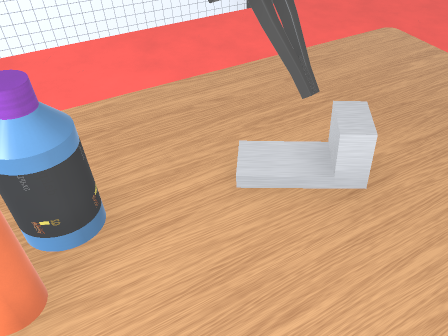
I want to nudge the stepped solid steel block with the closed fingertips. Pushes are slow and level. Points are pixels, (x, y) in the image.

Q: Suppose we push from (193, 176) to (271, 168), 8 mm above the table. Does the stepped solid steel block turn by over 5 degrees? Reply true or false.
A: false
